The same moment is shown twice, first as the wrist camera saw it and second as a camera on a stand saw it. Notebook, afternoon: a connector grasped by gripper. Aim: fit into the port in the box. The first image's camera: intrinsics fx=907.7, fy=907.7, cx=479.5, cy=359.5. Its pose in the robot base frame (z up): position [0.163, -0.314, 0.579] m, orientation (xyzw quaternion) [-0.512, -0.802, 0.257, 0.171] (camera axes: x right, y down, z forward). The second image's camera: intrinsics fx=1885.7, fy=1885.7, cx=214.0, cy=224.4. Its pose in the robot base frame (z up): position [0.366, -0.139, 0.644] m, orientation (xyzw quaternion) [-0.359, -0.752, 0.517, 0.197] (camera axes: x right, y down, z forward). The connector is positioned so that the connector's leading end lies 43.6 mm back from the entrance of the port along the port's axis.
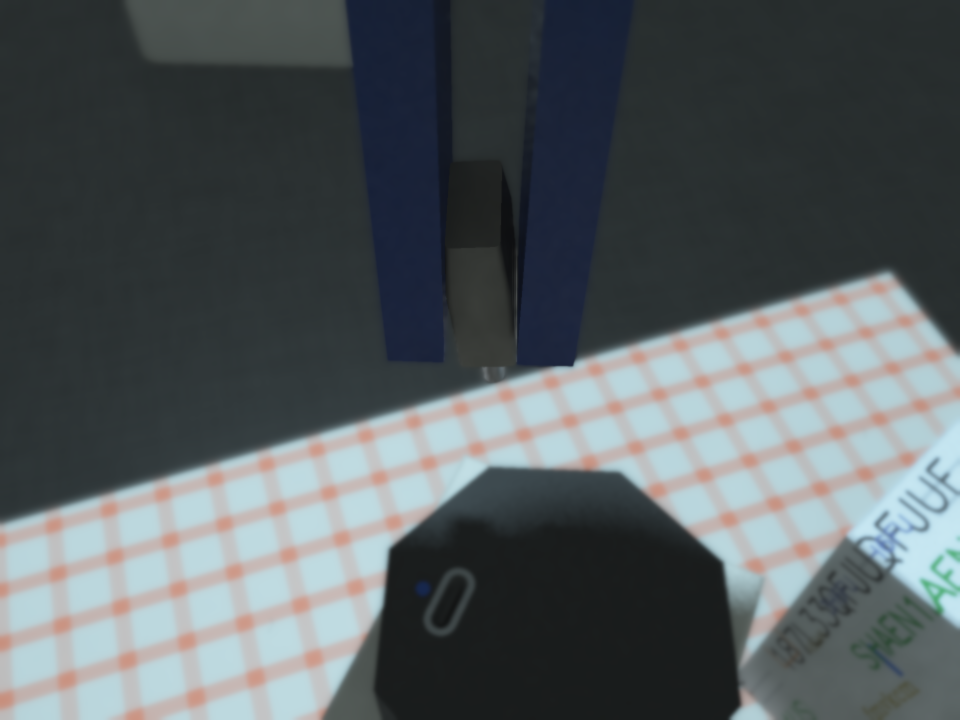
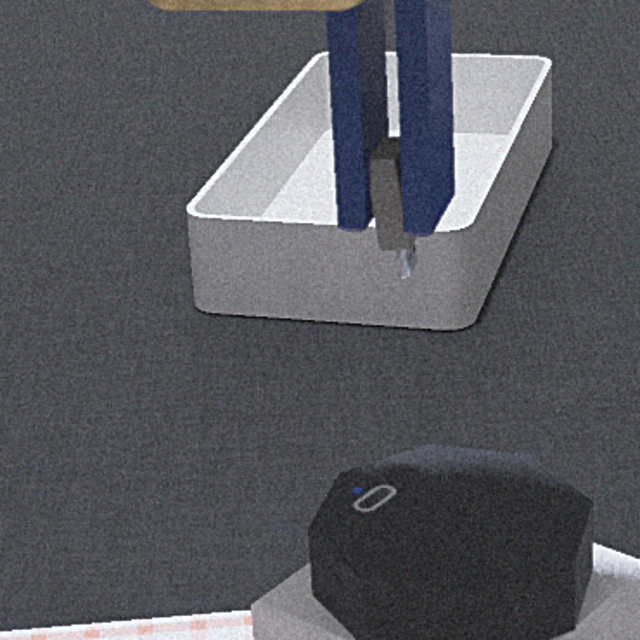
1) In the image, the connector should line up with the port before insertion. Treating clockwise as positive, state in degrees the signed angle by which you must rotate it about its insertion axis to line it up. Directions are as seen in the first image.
+22.9°
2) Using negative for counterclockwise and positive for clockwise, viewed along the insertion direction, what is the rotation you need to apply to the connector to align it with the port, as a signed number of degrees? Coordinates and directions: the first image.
+22.9°
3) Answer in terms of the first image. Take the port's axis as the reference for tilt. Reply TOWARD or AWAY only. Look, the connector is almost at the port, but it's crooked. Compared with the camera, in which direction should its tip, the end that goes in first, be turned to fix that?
TOWARD
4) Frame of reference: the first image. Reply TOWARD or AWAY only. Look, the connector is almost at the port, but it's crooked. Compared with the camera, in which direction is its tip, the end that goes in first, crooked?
AWAY
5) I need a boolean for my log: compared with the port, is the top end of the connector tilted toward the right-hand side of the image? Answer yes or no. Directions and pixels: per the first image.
no
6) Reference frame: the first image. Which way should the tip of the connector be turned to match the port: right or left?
Left
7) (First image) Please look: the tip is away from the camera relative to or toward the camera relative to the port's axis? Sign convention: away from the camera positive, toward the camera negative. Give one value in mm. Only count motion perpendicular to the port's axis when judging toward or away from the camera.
12.4
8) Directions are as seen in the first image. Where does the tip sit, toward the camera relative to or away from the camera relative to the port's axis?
Away
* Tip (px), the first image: [494, 353]
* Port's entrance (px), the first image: [449, 601]
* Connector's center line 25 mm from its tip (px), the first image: [474, 203]
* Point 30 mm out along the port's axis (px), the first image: [445, 506]
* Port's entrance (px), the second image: [375, 498]
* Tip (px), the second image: [408, 268]
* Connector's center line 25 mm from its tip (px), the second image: [388, 148]
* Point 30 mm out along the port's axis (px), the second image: [368, 360]
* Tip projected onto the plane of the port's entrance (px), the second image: [416, 468]
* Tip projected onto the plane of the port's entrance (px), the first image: [487, 522]
